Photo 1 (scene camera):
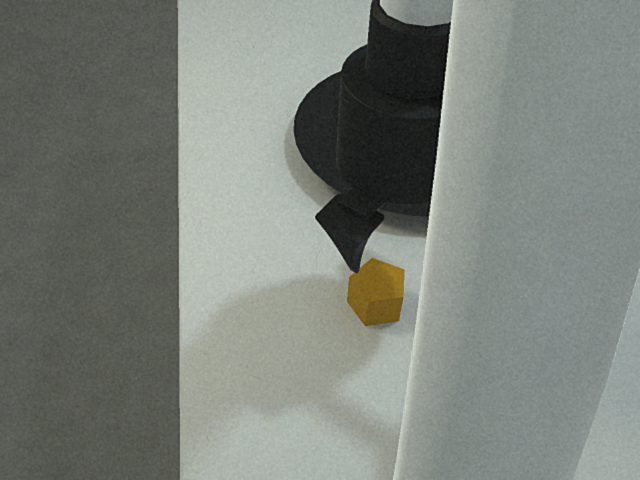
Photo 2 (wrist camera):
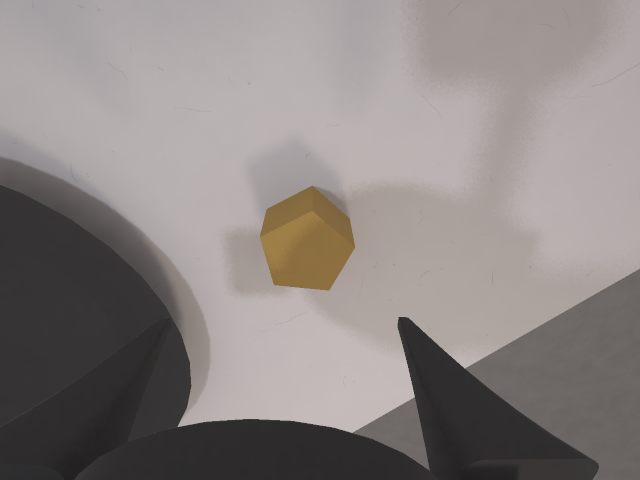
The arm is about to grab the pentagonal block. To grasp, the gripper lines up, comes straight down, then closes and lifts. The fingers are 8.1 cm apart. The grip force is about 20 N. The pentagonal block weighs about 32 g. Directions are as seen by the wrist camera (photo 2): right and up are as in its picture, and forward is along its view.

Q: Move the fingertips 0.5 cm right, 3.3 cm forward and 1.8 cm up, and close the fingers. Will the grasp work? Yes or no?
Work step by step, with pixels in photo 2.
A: Open fingertips: [212, 266] and [395, 266]
Their height above the table: 3.4 cm
Way in: clear.
Between the pads: nothing. They close 0.5 cm short of it.
Answer: No

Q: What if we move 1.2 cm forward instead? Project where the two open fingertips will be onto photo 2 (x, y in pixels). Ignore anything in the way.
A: [183, 315] and [391, 315]

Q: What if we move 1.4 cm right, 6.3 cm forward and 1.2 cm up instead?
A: [245, 273] and [401, 272]

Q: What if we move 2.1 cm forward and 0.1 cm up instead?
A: [190, 308] and [387, 308]

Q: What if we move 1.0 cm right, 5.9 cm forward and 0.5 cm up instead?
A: [234, 287] and [393, 286]

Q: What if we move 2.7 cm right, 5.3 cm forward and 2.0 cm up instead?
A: [267, 259] and [431, 259]

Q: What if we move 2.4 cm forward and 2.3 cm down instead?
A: [193, 364] and [386, 363]
